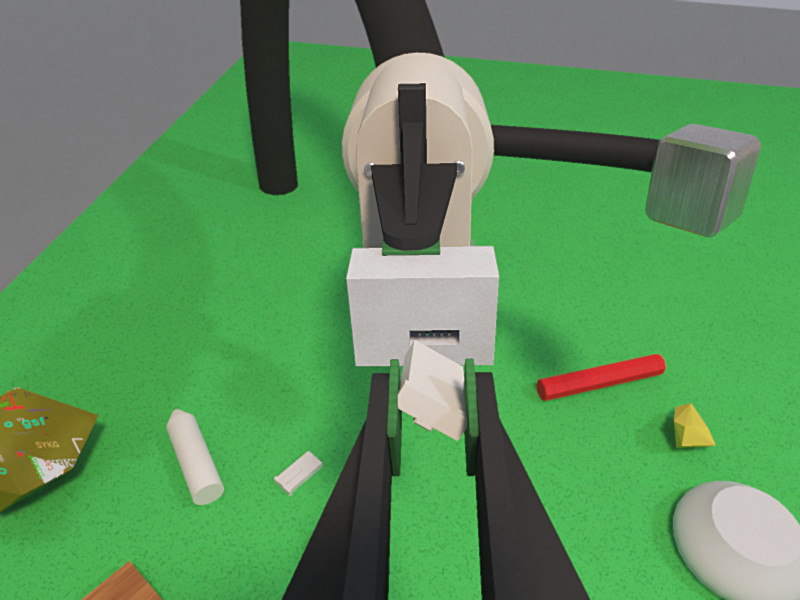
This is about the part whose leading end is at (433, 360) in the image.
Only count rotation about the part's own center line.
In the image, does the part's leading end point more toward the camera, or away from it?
away
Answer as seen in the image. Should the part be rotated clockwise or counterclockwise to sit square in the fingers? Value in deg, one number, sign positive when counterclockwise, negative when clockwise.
31
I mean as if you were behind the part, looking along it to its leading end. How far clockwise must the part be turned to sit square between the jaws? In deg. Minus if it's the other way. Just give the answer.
-31
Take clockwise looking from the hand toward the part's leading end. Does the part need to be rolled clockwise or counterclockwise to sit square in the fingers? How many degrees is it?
31° counterclockwise
